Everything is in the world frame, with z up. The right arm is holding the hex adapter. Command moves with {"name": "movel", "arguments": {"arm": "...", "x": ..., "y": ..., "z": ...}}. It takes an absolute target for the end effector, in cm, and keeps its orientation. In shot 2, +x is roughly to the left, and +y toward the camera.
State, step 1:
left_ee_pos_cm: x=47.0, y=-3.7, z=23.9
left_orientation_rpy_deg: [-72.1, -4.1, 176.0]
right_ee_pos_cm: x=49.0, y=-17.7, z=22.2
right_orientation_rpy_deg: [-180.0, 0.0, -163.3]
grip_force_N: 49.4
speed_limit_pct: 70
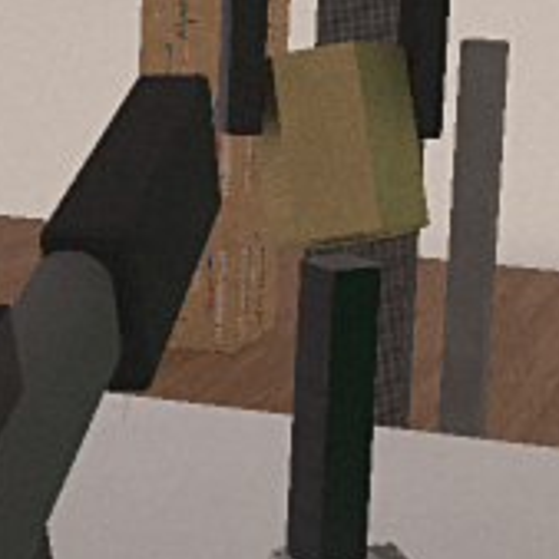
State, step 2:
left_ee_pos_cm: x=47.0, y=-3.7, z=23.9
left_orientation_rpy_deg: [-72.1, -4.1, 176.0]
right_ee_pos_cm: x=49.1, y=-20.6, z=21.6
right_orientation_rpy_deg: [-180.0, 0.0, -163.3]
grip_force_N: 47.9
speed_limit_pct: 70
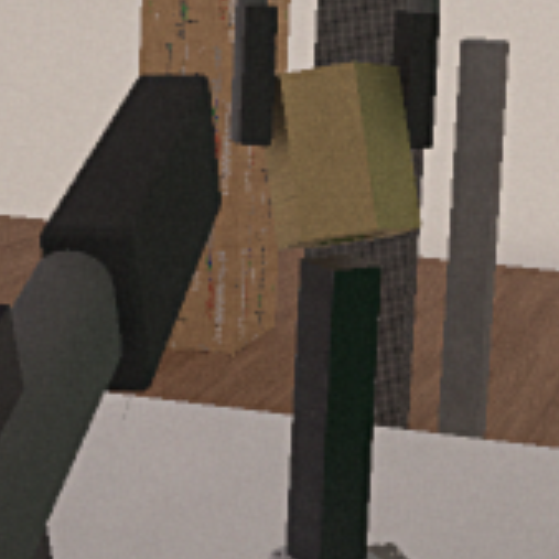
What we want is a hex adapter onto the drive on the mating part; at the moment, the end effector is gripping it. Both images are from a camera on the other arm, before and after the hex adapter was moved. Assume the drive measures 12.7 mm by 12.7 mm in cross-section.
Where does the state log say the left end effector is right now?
x=47.0, y=-3.7, z=23.9
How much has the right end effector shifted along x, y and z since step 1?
x=0.1, y=-2.9, z=-0.6
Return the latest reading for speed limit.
70%
